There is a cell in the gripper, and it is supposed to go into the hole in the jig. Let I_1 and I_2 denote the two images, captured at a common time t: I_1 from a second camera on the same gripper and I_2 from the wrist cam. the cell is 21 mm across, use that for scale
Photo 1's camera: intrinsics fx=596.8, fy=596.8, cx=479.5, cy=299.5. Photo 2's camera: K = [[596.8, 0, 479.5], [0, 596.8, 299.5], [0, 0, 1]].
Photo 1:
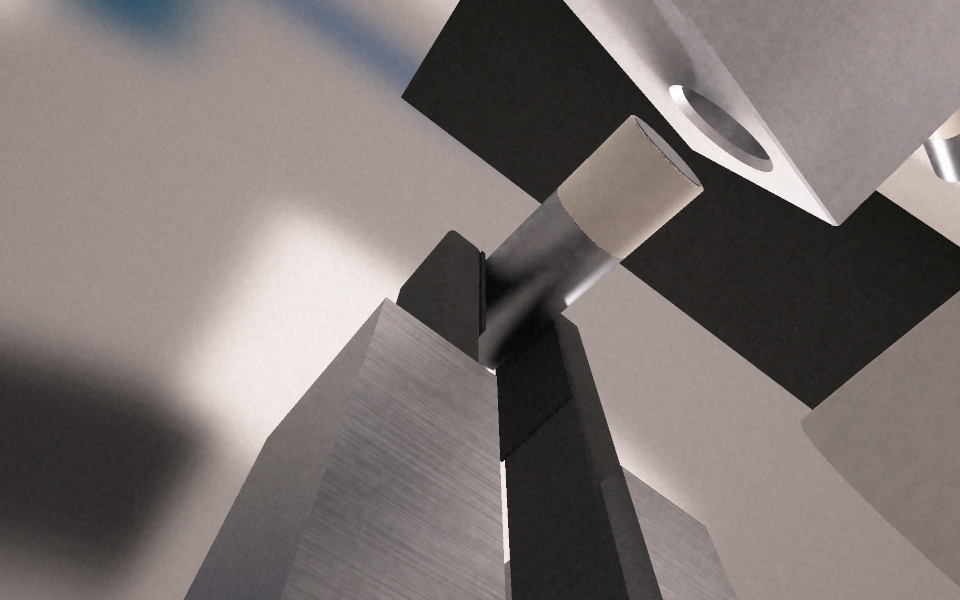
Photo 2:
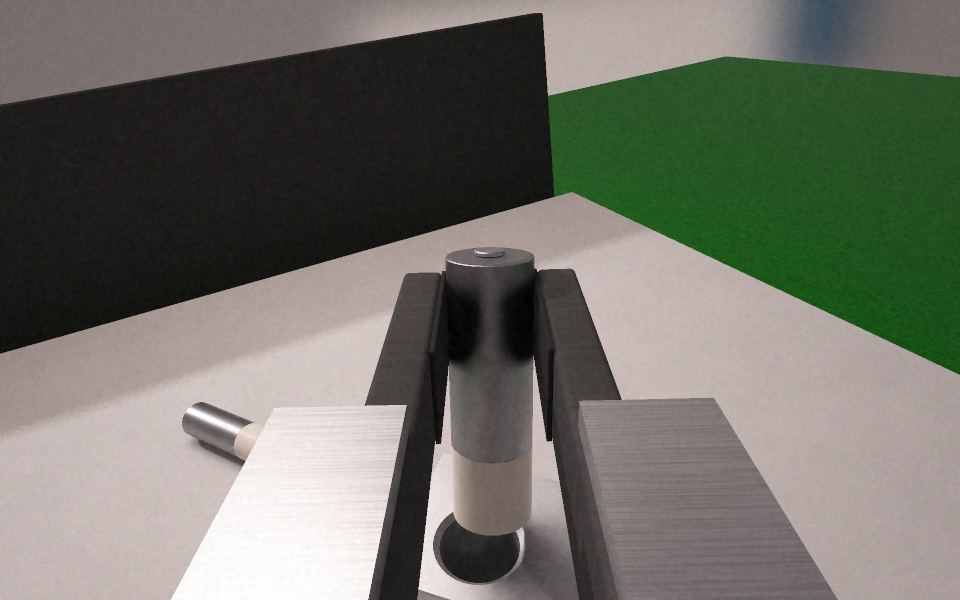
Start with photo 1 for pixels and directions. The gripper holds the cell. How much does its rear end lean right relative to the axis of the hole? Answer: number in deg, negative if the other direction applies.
-6

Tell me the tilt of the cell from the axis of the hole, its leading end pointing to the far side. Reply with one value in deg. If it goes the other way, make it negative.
-14

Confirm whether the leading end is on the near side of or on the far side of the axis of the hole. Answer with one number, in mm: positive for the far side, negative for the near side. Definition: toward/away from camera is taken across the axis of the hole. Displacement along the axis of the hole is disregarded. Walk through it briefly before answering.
Photo 1: leading end at (668, 151), hole at (719, 129)
Photo 2: leading end at (492, 511), hole at (479, 541)
Let g be the gap along the axis, d the offset away from photo 1's camera, and s the offset to the right in photo 1
s ≈ -4.5 mm
In photo 1 it looks 8.9 mm out along the axis: 0.98 g + 0.21 d = 8.9
In photo 2 it looks 7.5 mm out along the axis: 0.6 g + 0.76 d - 0.26 s = 7.5
Solving: g = 8.8 mm, d = 1.4 mm
Final answer: +1.4
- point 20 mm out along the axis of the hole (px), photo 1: (647, 208)
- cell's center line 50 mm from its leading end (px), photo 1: (503, 303)
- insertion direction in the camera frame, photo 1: [0.64, -0.73, -0.23]
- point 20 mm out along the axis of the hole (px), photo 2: (477, 491)
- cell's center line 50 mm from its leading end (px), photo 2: (490, 335)
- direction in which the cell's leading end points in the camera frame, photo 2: [0.02, 0.96, 0.28]
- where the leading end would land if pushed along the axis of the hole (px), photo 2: (493, 532)
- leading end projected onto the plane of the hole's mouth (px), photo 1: (700, 115)
